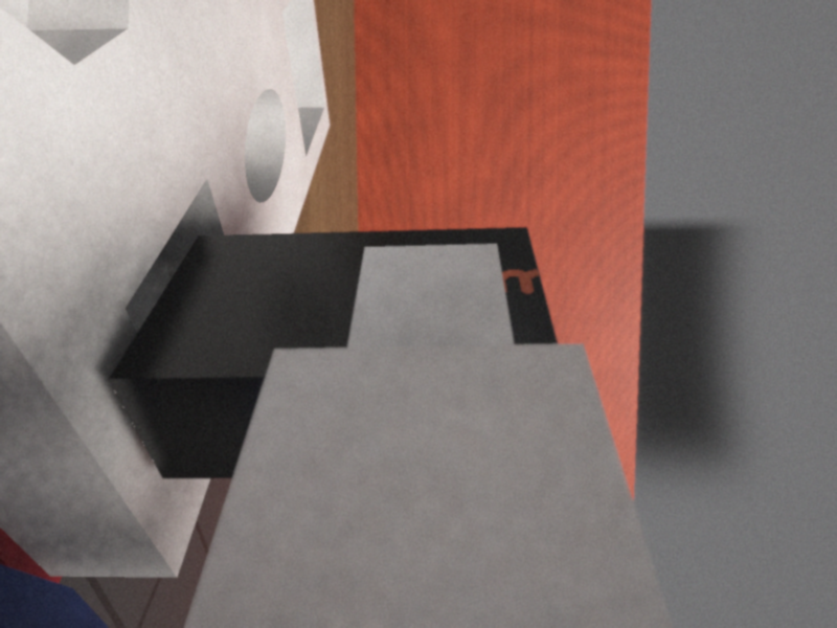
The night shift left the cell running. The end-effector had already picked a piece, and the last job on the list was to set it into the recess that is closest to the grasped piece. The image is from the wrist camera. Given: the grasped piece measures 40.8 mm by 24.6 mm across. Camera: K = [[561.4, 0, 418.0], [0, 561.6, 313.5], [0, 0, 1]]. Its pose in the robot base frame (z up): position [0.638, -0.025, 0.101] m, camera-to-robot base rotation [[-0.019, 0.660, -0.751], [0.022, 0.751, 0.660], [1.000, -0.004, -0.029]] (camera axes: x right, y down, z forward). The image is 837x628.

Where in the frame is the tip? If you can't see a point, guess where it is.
[180, 347]
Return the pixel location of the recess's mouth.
[193, 290]
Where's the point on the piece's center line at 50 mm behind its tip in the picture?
[445, 342]
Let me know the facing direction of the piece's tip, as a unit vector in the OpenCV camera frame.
[-1.00, 0.02, 0.04]
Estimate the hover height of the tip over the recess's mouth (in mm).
2.8 mm
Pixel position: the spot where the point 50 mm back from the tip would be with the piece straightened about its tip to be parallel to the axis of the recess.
[445, 347]
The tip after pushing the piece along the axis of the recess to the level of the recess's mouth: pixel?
[165, 347]
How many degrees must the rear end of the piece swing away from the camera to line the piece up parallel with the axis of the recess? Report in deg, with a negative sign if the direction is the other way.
1
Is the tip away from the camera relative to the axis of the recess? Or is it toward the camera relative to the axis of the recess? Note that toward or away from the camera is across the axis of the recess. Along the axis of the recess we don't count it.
Toward
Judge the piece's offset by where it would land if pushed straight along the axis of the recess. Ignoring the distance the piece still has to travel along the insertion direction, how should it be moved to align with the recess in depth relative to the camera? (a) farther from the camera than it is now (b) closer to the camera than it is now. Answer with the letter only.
a
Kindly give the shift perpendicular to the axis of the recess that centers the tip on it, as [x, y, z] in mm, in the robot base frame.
[-16.8, -0.4, 0.0]
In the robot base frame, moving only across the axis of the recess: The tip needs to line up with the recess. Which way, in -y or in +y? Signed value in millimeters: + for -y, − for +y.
0.4
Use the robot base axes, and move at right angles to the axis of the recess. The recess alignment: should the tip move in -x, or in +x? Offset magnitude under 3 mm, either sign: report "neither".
-x
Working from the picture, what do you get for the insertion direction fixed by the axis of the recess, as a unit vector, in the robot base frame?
[0.00, 0.00, -1.00]
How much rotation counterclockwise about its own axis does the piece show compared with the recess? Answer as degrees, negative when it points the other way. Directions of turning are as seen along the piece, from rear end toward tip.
-3
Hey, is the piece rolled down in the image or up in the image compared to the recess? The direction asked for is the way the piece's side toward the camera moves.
Up
